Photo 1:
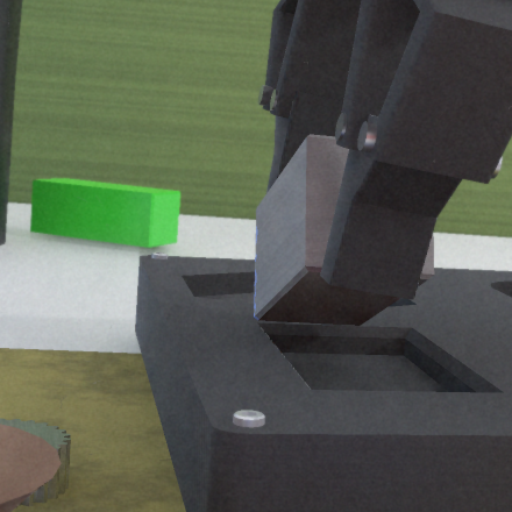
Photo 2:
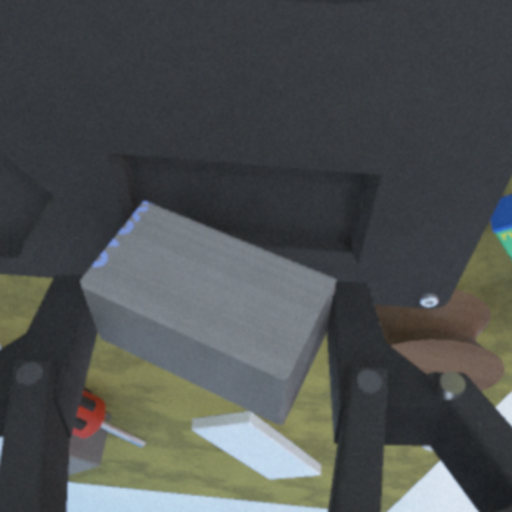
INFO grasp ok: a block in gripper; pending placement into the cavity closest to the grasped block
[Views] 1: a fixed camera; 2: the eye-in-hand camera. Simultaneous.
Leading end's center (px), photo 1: (336, 301)
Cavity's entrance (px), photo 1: (368, 354)
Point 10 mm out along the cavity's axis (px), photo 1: (372, 302)
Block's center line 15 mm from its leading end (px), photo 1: (337, 224)
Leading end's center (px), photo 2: (238, 266)
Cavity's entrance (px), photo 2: (244, 213)
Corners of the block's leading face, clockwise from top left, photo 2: (149, 202), (333, 277), (324, 329), (159, 257)
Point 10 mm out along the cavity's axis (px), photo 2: (239, 250)
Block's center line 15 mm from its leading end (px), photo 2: (205, 319)
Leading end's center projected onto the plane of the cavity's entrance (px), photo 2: (242, 231)
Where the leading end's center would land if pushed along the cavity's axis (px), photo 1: (332, 353)
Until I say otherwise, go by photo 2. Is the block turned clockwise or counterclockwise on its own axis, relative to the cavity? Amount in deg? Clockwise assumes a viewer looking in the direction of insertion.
1° counterclockwise
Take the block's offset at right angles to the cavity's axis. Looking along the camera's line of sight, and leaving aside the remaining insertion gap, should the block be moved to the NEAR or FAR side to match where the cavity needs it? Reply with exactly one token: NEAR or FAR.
NEAR
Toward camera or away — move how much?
7 mm toward the camera.
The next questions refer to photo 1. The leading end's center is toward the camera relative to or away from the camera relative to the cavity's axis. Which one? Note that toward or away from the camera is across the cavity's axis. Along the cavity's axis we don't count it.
Toward
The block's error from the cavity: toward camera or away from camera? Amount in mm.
Toward camera, 1 mm.
